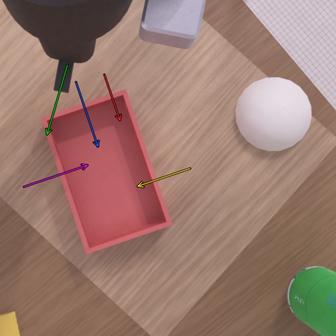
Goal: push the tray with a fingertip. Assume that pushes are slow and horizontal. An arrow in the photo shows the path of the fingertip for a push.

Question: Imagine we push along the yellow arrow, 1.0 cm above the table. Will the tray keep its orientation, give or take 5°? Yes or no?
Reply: No
